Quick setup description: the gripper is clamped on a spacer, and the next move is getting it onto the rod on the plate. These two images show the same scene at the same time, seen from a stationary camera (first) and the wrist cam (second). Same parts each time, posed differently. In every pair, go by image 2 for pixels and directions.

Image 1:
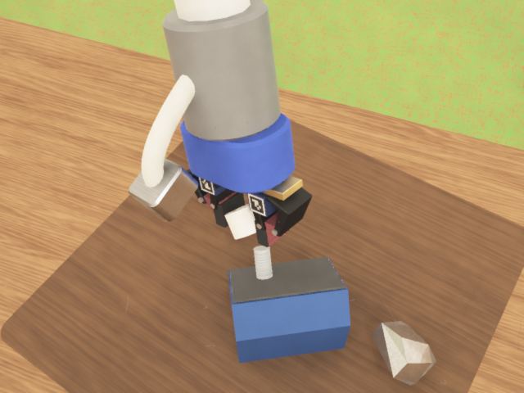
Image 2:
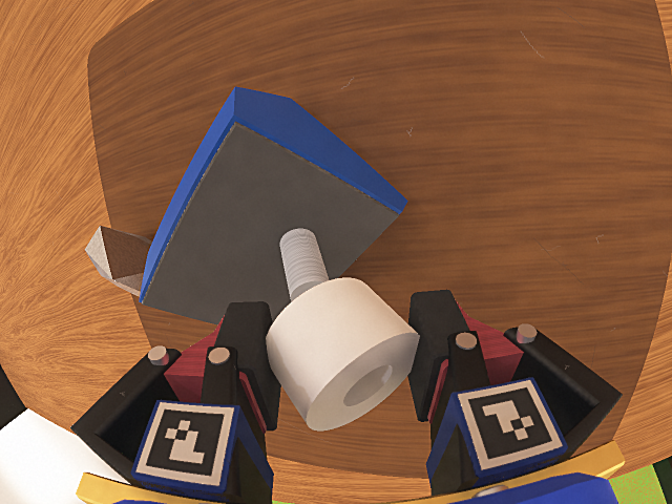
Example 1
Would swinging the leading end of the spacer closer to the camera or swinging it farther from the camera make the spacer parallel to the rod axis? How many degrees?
closer, 4°
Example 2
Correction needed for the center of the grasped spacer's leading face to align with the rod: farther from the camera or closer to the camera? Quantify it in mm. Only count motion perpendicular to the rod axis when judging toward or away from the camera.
farther, 6.6 mm
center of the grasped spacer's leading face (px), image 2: (321, 328)
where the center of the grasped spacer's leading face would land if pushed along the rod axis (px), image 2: (308, 282)

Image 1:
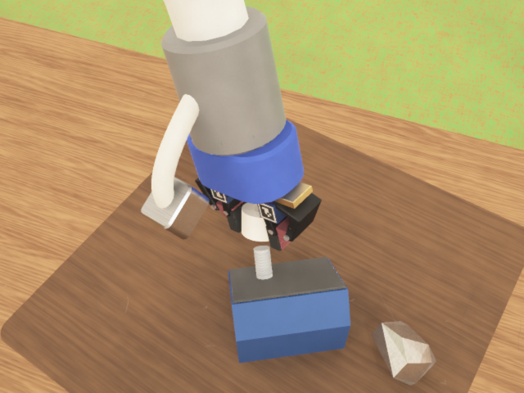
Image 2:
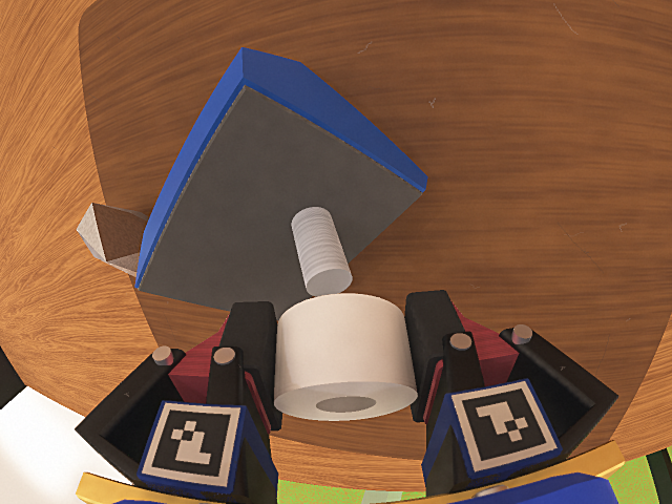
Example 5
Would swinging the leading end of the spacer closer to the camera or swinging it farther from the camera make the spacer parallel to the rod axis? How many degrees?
closer, 4°
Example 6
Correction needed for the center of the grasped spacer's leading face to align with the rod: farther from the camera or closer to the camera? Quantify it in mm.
closer, 2.6 mm
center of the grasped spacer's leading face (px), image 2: (341, 328)
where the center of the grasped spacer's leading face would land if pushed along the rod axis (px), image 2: (329, 288)

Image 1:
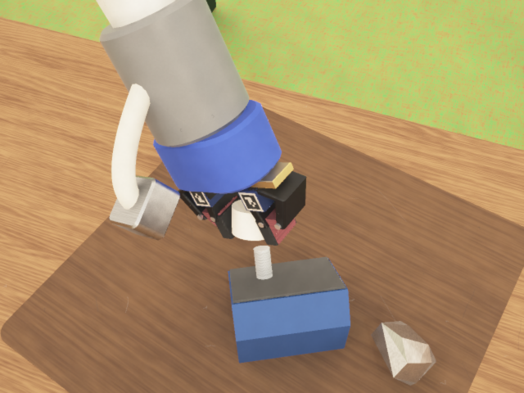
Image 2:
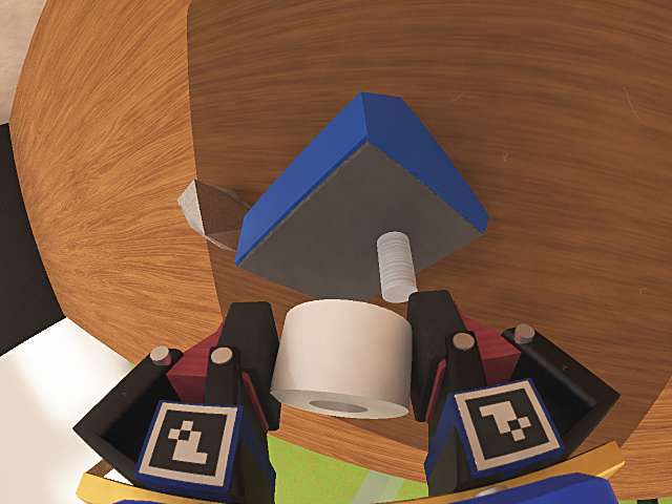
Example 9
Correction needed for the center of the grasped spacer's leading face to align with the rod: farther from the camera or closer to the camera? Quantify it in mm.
farther, 27.7 mm
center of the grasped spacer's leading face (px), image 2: (348, 329)
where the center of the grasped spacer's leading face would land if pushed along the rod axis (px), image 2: (346, 254)

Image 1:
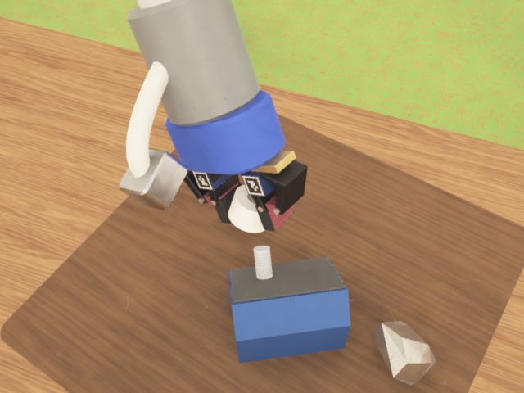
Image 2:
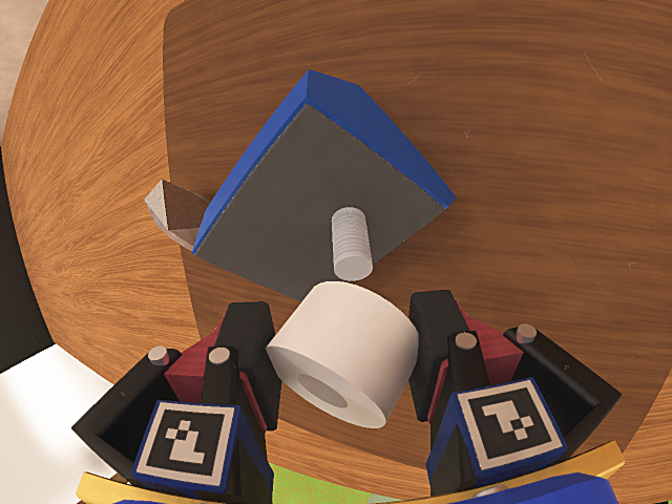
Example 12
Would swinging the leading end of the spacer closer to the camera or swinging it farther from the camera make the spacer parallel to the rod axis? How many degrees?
closer, 5°
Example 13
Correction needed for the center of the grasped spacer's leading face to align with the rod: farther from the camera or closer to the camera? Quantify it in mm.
farther, 10.3 mm
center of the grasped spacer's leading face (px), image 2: (363, 327)
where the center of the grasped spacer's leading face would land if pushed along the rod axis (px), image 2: (354, 248)
